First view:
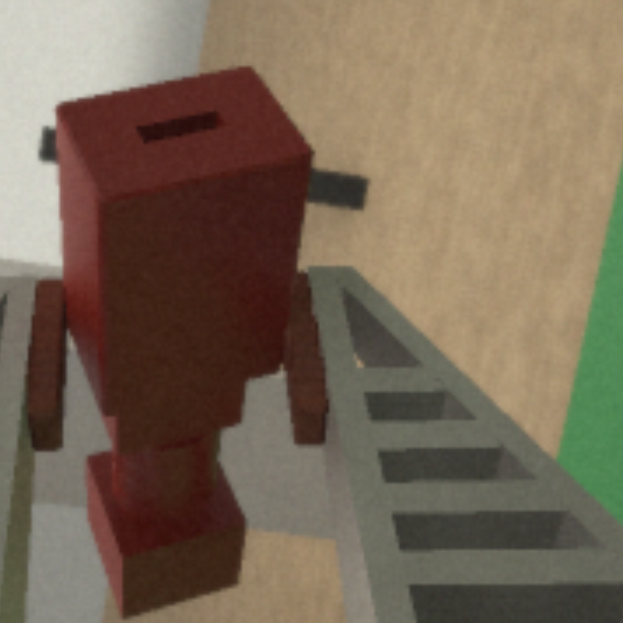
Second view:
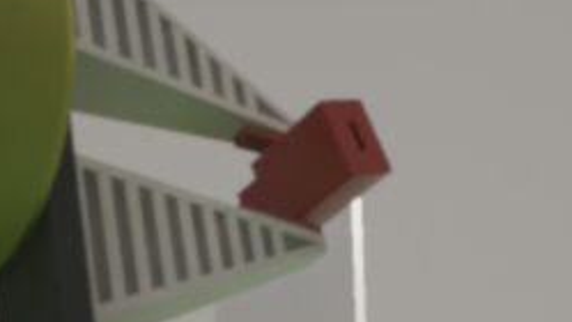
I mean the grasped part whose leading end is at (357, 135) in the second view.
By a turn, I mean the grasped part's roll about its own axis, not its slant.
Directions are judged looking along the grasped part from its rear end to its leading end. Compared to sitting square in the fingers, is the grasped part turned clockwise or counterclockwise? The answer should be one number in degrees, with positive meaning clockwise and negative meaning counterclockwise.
19
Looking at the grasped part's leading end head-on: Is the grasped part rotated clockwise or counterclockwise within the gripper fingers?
Counterclockwise
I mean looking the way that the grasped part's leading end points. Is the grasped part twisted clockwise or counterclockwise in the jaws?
Clockwise
